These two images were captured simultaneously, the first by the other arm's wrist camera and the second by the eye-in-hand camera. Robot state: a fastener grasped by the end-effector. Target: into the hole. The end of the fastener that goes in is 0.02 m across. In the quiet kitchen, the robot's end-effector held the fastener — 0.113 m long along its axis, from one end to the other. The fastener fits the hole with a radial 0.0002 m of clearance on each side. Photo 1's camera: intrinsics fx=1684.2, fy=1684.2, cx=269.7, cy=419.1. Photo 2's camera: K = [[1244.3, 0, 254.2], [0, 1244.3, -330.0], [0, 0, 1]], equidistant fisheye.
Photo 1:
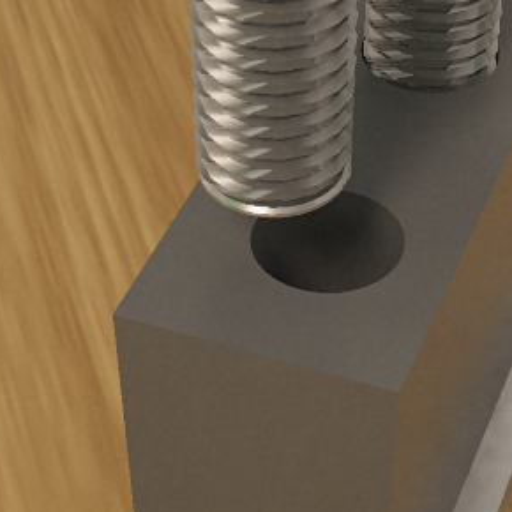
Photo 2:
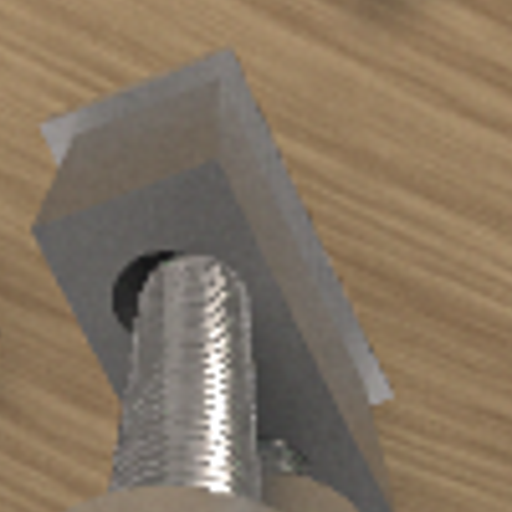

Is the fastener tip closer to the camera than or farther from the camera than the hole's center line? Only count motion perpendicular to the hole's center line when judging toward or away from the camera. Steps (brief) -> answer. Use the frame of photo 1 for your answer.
Photo 1: tip at (273, 171), hole at (327, 239)
Photo 2: tip at (194, 302), hole at (165, 300)
Let g be the gap along the axis, d the offset away from photo 1's camera, and s the offset to the right in photo 1
s ≈ -7.0 mm
In photo 1 it looks 8.5 mm out along the axis: 0.75 g + 0.67 d + 0.01 s = 8.5
In photo 2 it looks 5.2 mm across the axis (right is positive): 0.77 d - 0.64 s = 5.2
Solving: g = 10.6 mm, d = 0.9 mm
Final answer: Farther
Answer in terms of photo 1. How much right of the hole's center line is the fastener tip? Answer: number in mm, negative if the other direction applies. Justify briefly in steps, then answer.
Tip at (273, 171), hole at (327, 239)
Gap along the axis ≈ 10.7 mm
Pushed straight in, it lands at (274, 234)
Its miss has a component of 53.2 px left
Scale that way ≈ 7.57 px/mm
Offset = 53.2 / 7.57 = 7.0 mm
Final answer: -7.0
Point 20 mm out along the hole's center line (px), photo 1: (330, 117)
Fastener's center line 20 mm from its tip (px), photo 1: (273, 39)
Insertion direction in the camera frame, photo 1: [0.01, 0.67, 0.74]
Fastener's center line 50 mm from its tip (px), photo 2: (187, 435)
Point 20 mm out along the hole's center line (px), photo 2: (160, 343)
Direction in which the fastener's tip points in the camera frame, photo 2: [-0.02, 0.10, 1.00]
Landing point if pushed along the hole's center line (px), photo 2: (196, 281)
